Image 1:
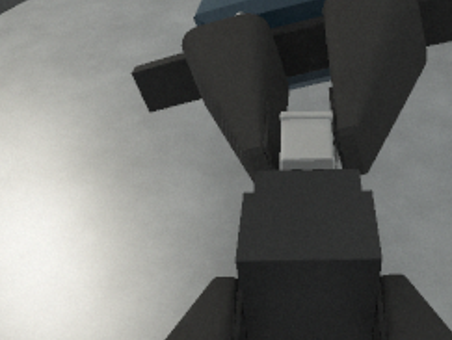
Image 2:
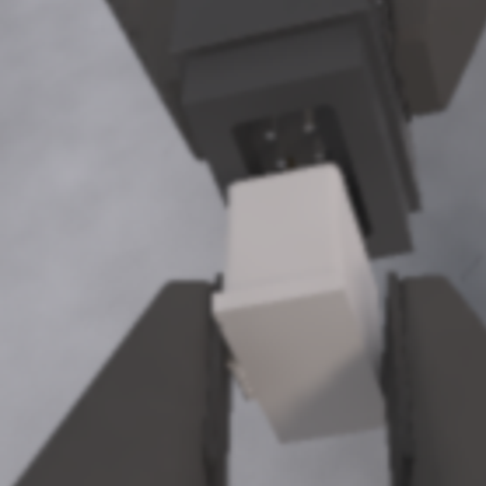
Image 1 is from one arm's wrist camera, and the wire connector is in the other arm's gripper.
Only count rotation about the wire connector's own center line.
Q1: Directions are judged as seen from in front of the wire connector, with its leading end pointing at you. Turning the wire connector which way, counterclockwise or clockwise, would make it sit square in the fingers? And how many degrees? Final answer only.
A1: counterclockwise, 14°
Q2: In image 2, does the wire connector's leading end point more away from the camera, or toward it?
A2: away
